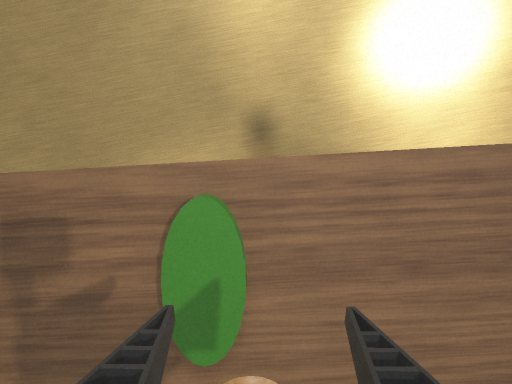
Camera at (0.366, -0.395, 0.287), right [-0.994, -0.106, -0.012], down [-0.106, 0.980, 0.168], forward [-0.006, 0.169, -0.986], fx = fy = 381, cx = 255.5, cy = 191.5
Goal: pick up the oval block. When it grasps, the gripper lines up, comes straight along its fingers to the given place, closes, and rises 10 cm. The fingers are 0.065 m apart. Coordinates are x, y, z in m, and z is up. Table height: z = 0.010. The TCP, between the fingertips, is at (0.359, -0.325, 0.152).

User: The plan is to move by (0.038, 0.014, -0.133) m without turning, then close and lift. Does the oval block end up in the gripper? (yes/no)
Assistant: yes

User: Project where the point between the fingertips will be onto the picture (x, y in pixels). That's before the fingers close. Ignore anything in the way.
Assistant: (206, 238)

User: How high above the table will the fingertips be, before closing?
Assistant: 0.009 m

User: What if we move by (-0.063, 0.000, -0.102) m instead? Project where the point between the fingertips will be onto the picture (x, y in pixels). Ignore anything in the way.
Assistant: (356, 247)

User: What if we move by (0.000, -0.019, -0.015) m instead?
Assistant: (265, 253)

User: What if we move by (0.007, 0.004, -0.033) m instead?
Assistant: (244, 286)

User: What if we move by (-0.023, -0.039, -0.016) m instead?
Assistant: (326, 212)
